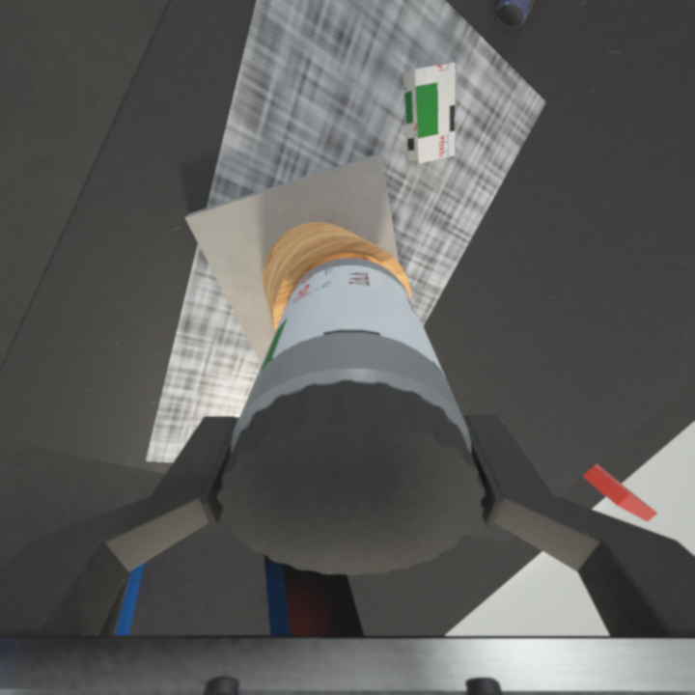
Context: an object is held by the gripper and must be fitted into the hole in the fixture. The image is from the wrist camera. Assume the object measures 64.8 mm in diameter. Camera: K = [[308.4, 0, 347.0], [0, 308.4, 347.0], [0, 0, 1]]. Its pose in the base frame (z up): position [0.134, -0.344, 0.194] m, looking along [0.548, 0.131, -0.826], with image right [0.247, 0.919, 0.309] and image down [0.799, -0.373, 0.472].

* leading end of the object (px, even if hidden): [349, 318]
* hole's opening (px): [346, 316]
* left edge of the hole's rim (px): [285, 324]
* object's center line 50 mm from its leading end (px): [350, 376]
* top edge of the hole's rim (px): [346, 254]
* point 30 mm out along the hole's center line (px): [364, 338]
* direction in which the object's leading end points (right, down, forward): [0.00, -0.52, 0.85]
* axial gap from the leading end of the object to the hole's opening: 22.8 mm
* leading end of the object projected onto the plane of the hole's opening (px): [337, 303]

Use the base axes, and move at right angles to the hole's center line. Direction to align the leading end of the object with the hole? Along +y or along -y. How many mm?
+y, 3.3 mm

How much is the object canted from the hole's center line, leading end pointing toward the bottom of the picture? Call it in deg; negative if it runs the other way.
-1.8

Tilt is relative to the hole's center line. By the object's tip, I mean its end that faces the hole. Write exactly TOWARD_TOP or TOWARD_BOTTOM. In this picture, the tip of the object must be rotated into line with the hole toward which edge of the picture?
TOWARD_BOTTOM

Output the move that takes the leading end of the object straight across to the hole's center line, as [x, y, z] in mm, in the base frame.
[10.0, 3.3, 0.0]

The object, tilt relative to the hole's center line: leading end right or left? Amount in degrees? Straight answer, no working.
right, 18.2°

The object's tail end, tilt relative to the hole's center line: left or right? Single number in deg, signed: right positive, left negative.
-18.2

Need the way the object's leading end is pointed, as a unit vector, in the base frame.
[0.05, 0.31, -0.95]

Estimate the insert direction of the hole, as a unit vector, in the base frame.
[0.00, 0.00, -1.00]

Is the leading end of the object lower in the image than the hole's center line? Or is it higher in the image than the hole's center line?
higher

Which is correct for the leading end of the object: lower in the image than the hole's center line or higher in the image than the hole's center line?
higher

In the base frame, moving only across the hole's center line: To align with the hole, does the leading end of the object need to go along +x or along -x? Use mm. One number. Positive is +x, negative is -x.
10.0
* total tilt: 18.3°
